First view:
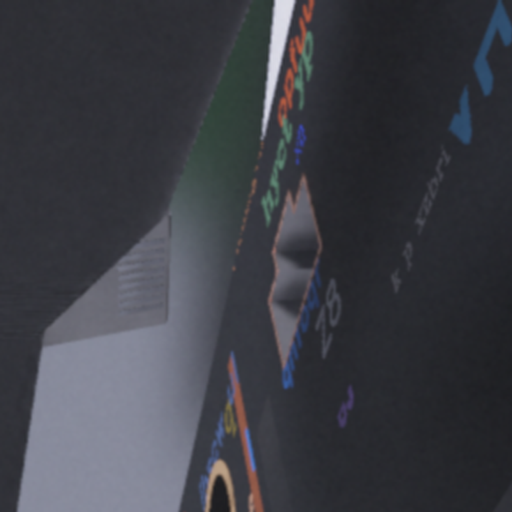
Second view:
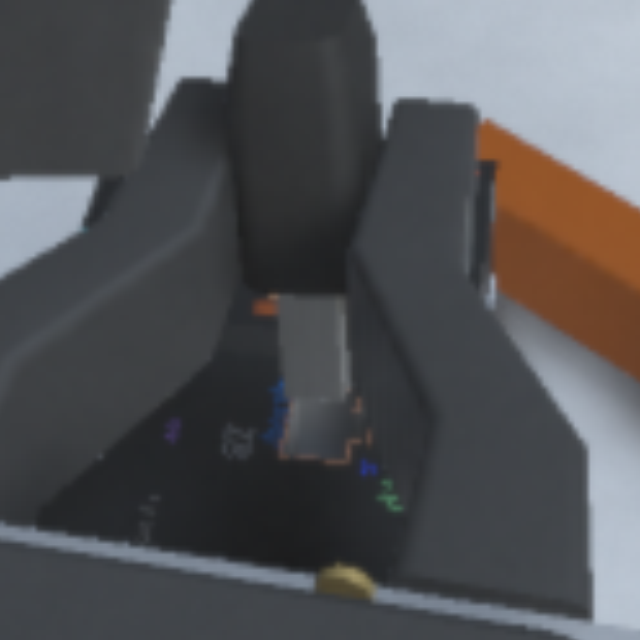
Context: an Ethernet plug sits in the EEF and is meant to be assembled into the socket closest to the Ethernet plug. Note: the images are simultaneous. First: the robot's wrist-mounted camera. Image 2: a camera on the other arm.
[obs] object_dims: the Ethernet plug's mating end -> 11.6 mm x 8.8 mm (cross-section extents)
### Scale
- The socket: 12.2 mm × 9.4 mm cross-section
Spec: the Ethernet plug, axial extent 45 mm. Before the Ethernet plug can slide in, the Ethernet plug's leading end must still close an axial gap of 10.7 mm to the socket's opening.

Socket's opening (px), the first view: (293, 275)
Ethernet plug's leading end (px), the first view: (162, 239)
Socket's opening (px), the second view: (320, 422)
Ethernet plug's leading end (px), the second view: (325, 373)
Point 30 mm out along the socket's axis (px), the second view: (318, 217)
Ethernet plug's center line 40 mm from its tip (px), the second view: (300, 52)
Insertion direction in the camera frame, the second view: [0.11, 0.77, 0.63]
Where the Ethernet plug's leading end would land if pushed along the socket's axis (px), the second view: (325, 442)
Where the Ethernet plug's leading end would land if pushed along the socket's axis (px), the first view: (301, 231)
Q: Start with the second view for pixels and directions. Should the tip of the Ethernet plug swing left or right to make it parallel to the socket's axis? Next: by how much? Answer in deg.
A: Left, 3.1°
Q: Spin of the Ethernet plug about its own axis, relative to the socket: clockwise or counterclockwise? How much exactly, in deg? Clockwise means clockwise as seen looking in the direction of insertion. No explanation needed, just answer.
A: Clockwise, 4.3°
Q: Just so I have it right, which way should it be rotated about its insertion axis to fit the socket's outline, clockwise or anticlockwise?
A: Anticlockwise
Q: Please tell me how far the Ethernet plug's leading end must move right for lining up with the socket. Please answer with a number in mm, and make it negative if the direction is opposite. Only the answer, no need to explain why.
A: -1
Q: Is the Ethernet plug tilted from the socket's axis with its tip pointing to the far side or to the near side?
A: Near side
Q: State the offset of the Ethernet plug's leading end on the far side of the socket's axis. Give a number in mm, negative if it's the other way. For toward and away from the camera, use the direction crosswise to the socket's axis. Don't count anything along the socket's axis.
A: -3
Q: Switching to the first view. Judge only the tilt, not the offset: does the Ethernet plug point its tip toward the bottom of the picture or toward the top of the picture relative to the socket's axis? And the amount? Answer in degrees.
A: Up, 7.7°
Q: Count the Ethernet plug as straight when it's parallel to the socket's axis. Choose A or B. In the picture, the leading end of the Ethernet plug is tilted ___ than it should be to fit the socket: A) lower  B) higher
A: B
